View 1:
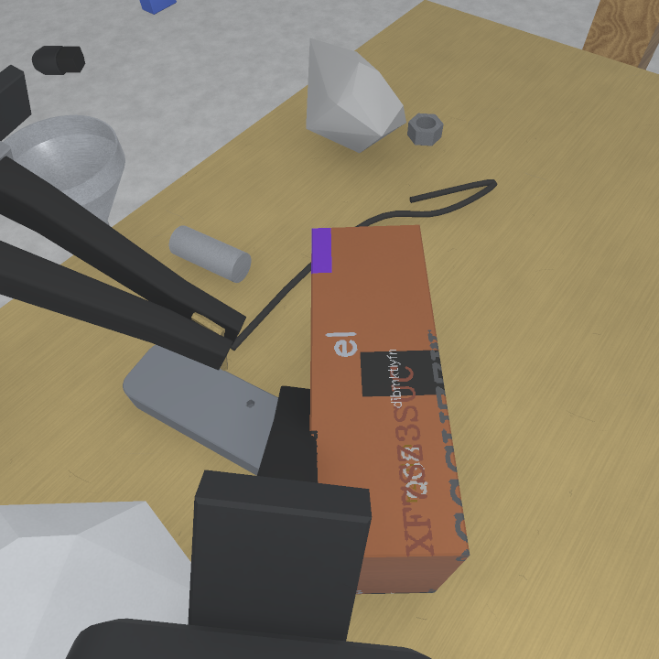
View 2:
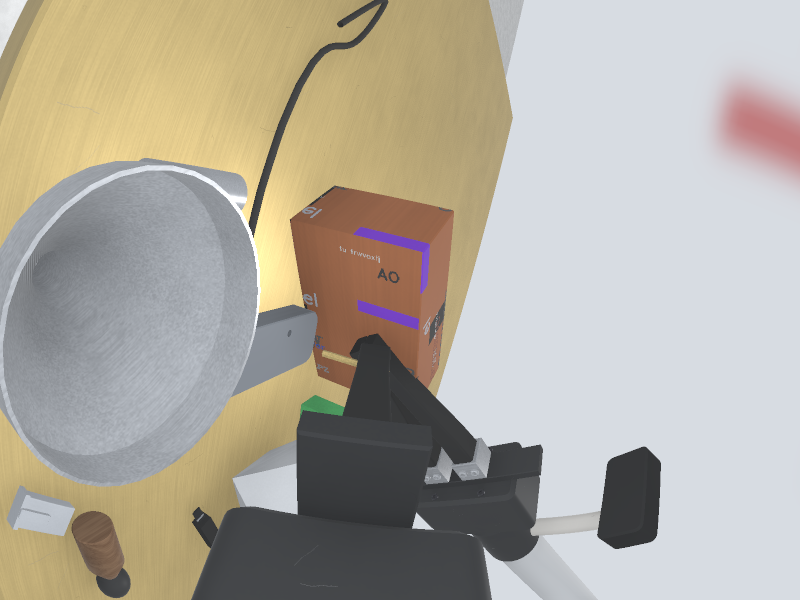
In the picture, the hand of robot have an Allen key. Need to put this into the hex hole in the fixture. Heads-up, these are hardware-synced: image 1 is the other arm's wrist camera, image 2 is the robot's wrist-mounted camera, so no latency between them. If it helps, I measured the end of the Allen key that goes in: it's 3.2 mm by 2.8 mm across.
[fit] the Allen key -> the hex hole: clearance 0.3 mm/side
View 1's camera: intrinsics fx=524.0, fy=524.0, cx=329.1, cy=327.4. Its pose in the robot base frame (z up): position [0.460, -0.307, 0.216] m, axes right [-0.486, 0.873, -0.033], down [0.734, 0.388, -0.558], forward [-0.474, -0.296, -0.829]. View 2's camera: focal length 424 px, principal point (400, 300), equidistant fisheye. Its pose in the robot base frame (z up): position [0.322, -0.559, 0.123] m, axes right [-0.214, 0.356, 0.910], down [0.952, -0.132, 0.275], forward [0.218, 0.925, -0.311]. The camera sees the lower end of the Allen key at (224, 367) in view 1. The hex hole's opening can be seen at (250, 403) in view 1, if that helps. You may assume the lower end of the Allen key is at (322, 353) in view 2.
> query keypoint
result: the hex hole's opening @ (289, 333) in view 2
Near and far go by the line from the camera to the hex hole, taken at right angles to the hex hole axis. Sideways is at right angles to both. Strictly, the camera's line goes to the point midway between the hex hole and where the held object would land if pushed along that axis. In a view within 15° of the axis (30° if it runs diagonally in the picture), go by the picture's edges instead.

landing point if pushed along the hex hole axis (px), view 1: (235, 395)
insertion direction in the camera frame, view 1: [0.03, 0.56, 0.83]
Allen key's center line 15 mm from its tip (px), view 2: (353, 362)

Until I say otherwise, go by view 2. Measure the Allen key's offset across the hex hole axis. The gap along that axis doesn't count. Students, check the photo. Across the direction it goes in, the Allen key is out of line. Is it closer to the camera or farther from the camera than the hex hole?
Closer
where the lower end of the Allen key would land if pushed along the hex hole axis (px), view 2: (280, 336)

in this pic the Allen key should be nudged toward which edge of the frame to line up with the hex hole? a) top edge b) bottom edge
a

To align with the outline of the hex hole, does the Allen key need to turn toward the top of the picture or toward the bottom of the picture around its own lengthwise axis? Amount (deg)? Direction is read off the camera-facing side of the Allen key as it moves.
Hard to tell from this view: somewhere between 27 degrees up and 9 degrees down. A closer look or another angle would help.
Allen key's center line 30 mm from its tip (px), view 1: (219, 331)

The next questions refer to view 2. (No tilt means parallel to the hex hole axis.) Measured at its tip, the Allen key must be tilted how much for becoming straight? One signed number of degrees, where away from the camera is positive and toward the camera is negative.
+9°
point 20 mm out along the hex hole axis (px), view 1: (242, 381)
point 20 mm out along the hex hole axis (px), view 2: (323, 346)

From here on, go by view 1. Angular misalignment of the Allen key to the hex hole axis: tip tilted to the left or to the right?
left

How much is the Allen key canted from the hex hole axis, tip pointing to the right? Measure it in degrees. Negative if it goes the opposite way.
-6

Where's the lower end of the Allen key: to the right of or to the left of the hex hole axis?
left

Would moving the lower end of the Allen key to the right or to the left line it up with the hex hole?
right
